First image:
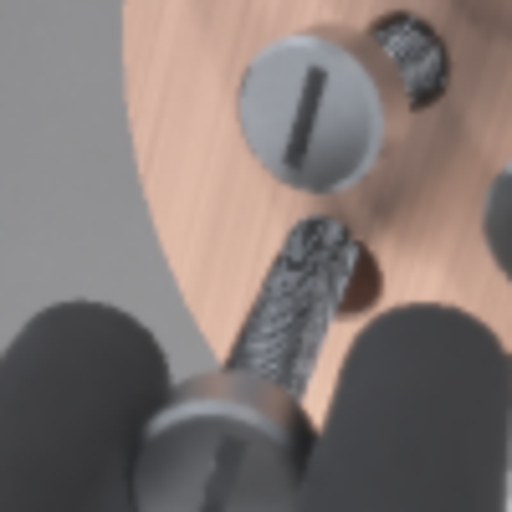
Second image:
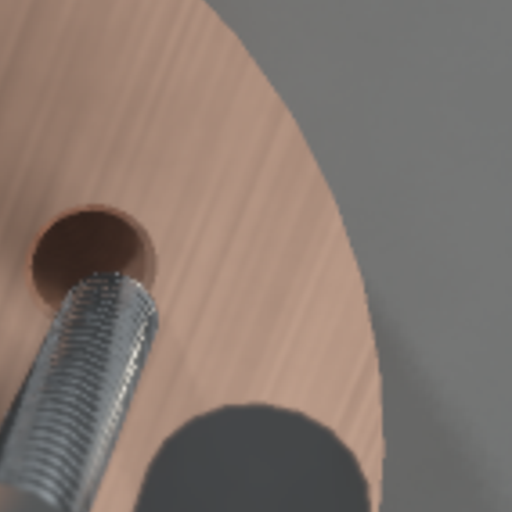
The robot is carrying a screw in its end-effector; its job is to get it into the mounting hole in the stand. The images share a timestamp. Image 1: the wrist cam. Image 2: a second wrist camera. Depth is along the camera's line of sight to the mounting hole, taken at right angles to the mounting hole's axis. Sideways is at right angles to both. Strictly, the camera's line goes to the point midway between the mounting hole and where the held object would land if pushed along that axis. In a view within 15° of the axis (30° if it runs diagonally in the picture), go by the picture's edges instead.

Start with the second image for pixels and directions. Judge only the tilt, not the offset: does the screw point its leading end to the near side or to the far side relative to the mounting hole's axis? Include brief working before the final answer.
Leading end at [110, 316]
20 mm back along its center line: [57, 438]
If it were straight, that would be at [180, 436]
The difference has a component of 50.3 px to the near side
At about 17.15 px/mm, that's 50.3 / 17.15 = 2.9 mm
Its rear end leans asin(2.9 / 20) = 8° that way, so its leading end points to the far side
=> Far side
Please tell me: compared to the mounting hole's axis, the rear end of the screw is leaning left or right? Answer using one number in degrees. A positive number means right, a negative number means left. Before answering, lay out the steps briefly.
Leading end at [110, 316]
20 mm back along its center line: [57, 438]
If it were straight, that would be at [180, 436]
The difference has a component of 107.1 px left
At about 19.08 px/mm, that's 107.1 / 19.08 = 5.6 mm
Its rear end leans asin(5.6 / 20) = 16° that way, so its leading end points right
=> -16
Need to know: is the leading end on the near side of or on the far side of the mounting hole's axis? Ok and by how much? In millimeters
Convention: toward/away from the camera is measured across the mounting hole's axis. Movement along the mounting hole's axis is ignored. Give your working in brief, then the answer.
The second image: leading end at [110, 316], mounting hole at [90, 268]
The first image: leading end at [320, 247], mounting hole at [339, 276]
Let g be the gap along the axis, d the offset away from the second image's camera, and s the offset to the right in the second image
s ≈ -0.4 mm
In the second image it looks 3.1 mm out along the axis: 0.35 g + 0.94 d = 3.1
In the first image it looks -0.2 mm out along the axis: 0.55 g - 0.14 d + 0.82 s = -0.2
Solving: g = 1.0 mm, d = 2.9 mm
=> 2.9 mm to the far side
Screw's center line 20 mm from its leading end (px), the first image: [281, 339]
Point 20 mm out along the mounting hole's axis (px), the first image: [220, 368]
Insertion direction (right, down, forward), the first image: [0.32, -0.32, 0.89]
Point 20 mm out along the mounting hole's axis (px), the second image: [157, 381]
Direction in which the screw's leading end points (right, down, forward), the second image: [0.00, -0.33, 0.94]
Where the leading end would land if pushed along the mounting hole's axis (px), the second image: [107, 310]
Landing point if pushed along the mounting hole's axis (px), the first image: [325, 243]
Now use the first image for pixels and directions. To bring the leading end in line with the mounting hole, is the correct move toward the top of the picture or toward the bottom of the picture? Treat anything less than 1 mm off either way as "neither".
Down
